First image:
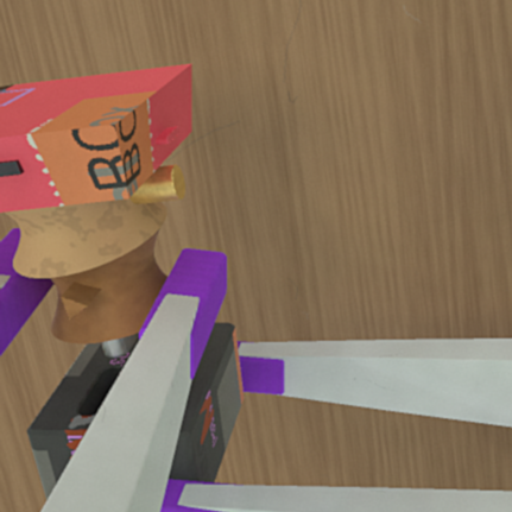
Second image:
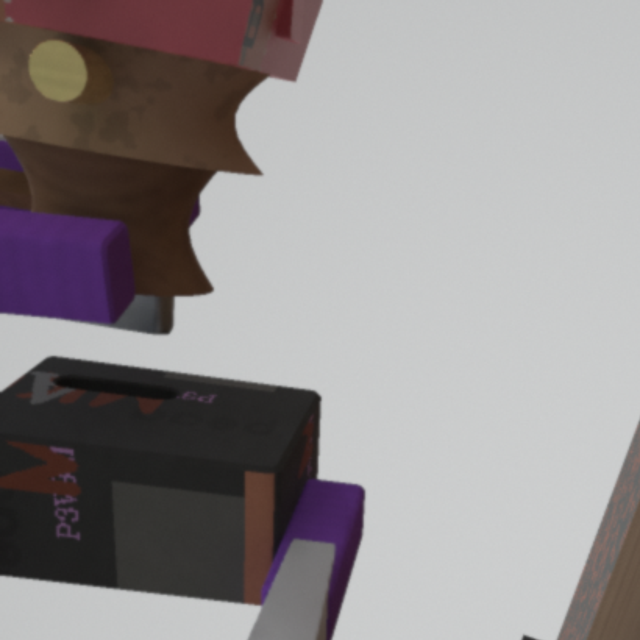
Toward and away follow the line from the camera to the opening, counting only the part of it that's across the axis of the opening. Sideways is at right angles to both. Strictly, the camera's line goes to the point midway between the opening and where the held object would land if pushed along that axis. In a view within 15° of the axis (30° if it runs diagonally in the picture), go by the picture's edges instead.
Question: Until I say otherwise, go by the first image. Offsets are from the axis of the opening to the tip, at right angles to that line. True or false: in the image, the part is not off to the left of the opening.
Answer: True
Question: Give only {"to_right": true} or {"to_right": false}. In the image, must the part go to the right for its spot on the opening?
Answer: {"to_right": false}
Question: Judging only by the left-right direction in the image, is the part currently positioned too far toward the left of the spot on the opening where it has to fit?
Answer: No
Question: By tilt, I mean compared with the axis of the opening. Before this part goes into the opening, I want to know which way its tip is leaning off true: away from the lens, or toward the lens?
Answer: Toward the lens
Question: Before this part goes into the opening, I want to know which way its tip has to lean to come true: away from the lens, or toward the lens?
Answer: Away from the lens
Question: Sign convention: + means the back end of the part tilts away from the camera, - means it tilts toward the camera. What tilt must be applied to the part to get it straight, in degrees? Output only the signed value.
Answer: -4.8
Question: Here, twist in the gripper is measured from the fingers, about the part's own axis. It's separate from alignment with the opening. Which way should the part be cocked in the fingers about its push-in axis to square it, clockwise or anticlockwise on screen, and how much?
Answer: anticlockwise, 1.8°
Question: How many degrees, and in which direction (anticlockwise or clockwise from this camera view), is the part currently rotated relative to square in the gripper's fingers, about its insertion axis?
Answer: 1.8°, clockwise
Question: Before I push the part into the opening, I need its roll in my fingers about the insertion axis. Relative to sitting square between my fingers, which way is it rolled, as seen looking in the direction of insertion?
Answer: Clockwise
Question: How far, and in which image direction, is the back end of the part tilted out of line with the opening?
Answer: 6.0° to the left
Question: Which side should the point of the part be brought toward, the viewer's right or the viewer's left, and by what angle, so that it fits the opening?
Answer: The viewer's left, 6.0°
